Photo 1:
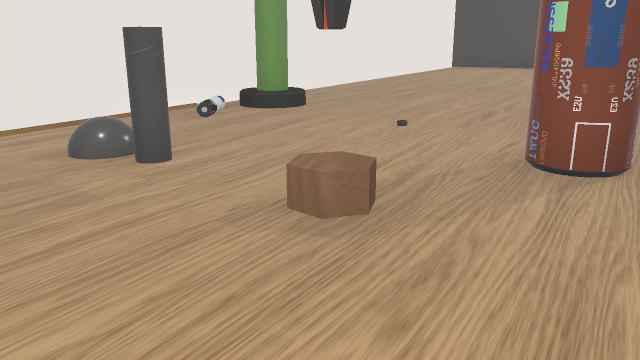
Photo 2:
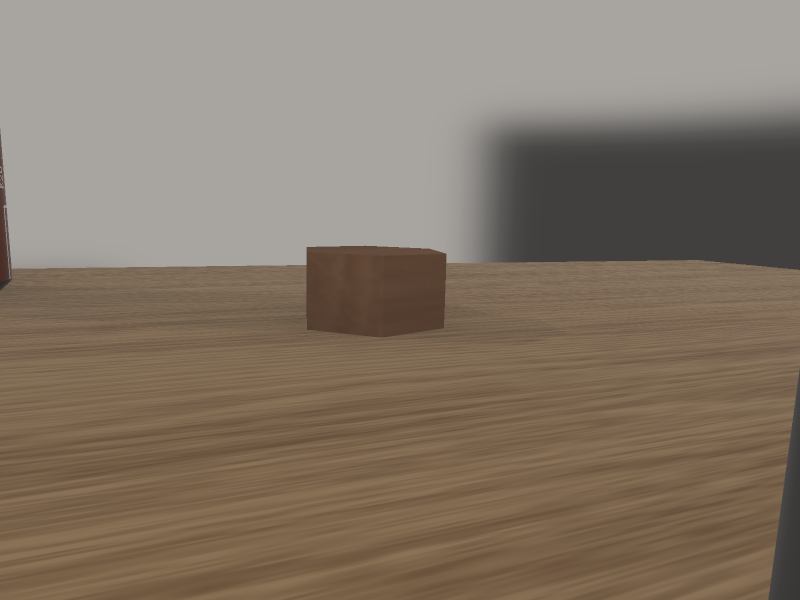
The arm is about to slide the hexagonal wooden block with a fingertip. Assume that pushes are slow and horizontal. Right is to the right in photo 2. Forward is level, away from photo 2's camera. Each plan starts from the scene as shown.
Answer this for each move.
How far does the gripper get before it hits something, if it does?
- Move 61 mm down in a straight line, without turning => All the way
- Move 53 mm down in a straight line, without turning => All the way
